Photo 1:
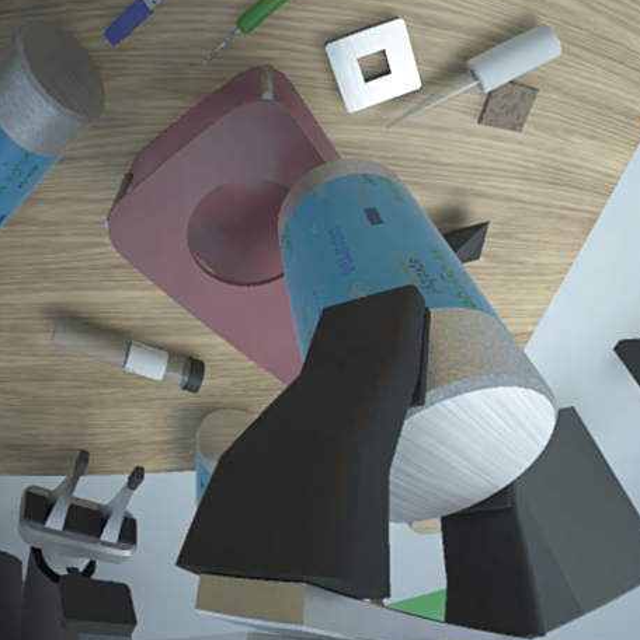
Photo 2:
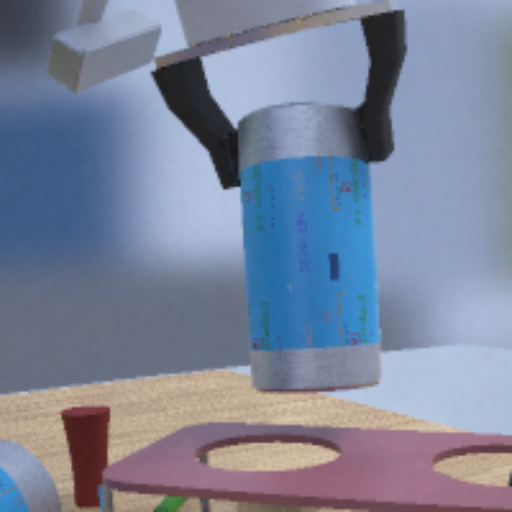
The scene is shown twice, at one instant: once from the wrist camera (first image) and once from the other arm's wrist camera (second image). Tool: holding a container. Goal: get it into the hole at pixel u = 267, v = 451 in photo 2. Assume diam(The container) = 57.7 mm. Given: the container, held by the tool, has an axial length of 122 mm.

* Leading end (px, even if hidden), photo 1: (345, 220)
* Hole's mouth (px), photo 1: (249, 236)
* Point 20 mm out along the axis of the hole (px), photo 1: (250, 263)
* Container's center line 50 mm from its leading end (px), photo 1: (374, 290)
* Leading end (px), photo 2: (317, 386)
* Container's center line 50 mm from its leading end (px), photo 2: (310, 274)
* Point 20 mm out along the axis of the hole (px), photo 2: (266, 402)
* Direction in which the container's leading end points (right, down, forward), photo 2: [0.06, 0.99, 0.14]
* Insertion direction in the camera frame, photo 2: [0.02, 0.97, 0.23]
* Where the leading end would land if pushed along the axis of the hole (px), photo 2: (317, 428)
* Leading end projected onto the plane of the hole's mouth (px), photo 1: (339, 197)
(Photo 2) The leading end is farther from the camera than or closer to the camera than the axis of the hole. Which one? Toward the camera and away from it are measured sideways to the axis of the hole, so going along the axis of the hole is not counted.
Farther
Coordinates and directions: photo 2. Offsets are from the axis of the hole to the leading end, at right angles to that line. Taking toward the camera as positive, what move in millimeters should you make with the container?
39 mm
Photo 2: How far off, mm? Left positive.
-21 mm
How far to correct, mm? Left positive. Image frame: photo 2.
21 mm
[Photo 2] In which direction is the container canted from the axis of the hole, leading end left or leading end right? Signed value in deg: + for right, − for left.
2
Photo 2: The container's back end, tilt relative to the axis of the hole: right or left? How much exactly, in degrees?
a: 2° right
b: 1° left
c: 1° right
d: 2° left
d
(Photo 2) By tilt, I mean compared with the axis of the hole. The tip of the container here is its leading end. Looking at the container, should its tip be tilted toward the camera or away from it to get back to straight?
away
